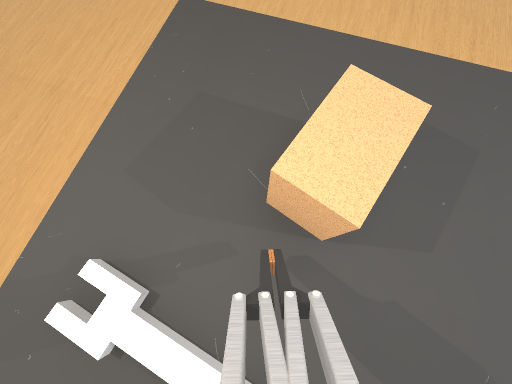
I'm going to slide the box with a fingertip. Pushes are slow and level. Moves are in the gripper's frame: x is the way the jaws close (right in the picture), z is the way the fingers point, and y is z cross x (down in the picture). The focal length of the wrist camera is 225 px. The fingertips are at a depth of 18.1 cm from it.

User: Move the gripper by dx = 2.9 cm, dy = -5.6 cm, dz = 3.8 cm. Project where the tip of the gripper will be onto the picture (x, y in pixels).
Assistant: [299, 176]

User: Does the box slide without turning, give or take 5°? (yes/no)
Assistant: no
